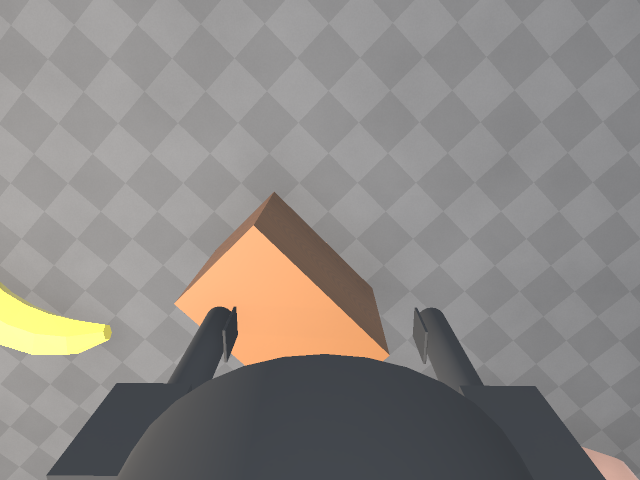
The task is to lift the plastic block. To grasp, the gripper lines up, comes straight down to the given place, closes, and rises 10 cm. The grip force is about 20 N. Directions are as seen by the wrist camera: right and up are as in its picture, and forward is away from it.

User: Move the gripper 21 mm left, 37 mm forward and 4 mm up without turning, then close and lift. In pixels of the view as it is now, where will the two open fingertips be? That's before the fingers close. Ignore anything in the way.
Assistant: [208, 298] and [354, 299]

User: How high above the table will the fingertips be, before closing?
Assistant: 39 mm

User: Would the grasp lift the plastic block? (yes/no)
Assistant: no

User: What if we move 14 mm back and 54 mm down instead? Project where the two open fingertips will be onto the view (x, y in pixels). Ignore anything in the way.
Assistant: [230, 470] and [420, 472]

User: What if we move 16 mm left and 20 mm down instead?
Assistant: [199, 368] and [375, 369]

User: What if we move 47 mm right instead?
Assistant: [352, 320] and [529, 321]

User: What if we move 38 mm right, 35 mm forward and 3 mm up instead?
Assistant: [328, 301] and [477, 301]
